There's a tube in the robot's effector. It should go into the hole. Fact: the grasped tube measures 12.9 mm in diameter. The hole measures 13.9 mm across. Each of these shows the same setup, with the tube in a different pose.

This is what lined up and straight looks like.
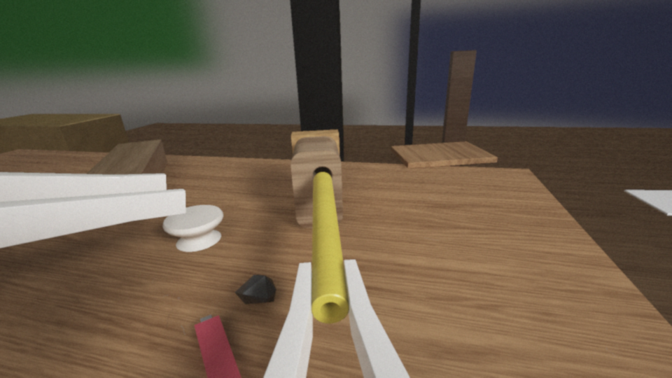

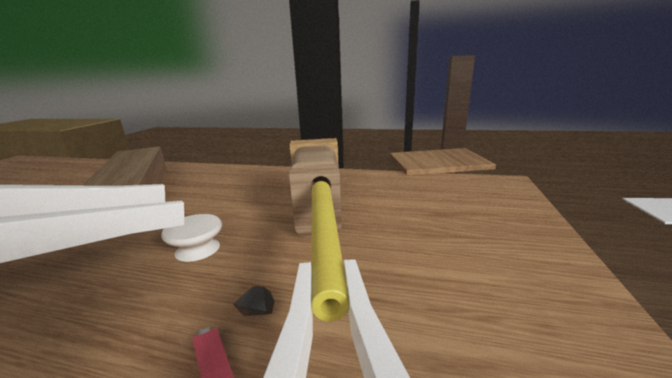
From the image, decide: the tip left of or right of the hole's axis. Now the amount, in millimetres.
0 mm
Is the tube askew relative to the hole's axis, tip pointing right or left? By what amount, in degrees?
left, 1°
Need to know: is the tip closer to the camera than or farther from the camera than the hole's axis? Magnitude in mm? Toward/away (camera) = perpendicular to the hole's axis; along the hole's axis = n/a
0 mm
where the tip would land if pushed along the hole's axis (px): (320, 186)
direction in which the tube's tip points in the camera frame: [-0.07, -0.34, 0.94]

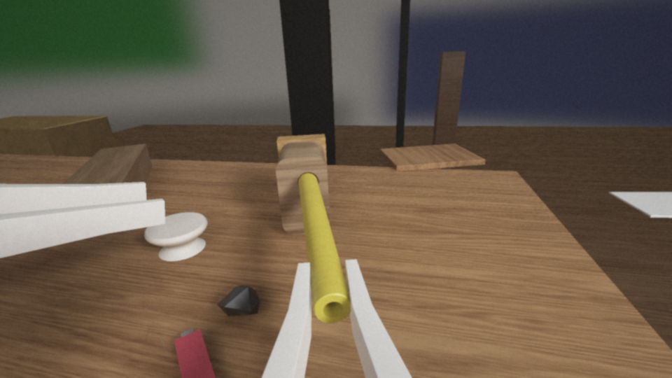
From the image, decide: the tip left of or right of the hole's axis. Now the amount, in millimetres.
0 mm
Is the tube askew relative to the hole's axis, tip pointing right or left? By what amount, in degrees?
left, 4°
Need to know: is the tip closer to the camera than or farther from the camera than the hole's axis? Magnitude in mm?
closer, 2 mm
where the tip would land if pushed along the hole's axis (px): (307, 179)
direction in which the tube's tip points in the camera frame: [-0.15, -0.39, 0.91]

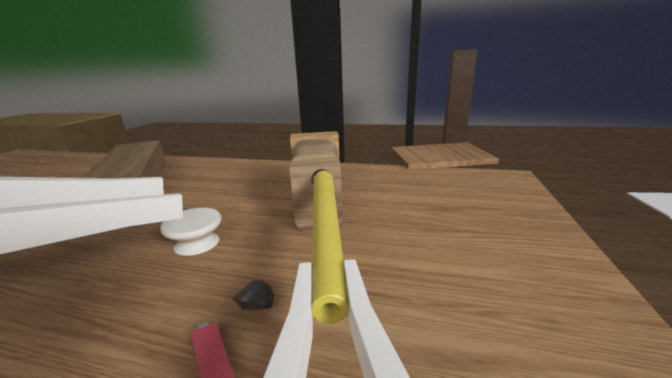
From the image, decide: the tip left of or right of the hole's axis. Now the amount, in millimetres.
right, 1 mm
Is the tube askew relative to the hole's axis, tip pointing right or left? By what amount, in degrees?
0°
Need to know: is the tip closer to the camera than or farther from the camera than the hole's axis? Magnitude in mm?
closer, 2 mm
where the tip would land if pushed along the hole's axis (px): (323, 176)
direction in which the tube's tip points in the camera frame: [-0.05, -0.41, 0.91]

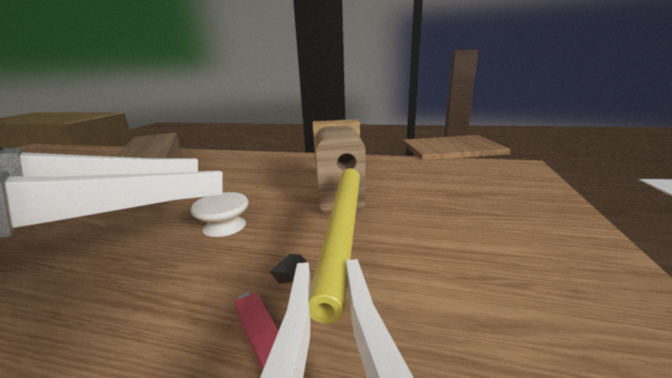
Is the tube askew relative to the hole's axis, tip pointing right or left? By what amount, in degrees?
right, 10°
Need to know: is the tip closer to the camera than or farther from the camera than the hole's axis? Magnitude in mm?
farther, 5 mm
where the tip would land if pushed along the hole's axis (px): (347, 168)
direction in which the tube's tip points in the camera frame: [0.11, -0.42, 0.90]

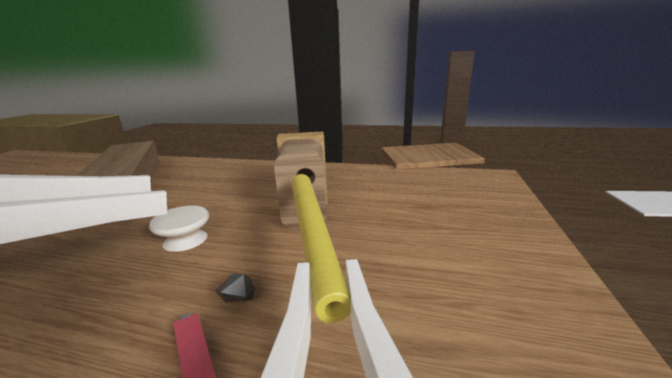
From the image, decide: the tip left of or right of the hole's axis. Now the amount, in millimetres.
left, 3 mm
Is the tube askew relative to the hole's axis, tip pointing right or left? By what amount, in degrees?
left, 7°
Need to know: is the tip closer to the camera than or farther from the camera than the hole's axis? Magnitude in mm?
closer, 1 mm
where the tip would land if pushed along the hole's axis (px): (302, 175)
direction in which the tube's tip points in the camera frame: [-0.19, -0.39, 0.90]

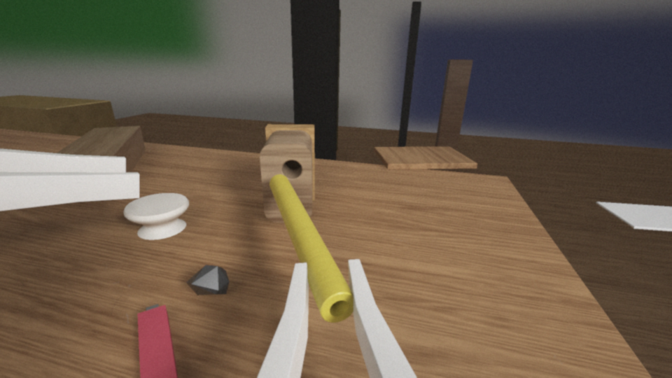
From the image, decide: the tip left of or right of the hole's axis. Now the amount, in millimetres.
left, 6 mm
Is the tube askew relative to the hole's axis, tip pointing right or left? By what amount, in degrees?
left, 15°
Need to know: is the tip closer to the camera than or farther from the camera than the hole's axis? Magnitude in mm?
farther, 7 mm
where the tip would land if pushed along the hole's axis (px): (281, 177)
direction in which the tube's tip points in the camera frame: [-0.32, -0.38, 0.87]

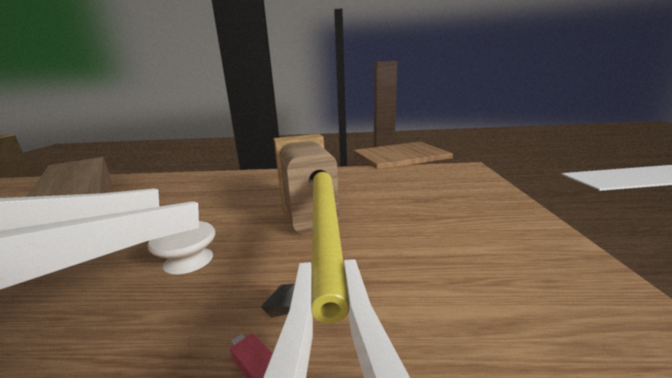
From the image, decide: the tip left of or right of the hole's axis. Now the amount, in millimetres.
right, 1 mm
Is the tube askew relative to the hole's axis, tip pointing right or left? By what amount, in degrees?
right, 13°
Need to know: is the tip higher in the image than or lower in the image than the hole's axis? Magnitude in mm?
higher, 1 mm
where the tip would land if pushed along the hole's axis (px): (320, 177)
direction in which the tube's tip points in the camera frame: [-0.06, -0.40, 0.91]
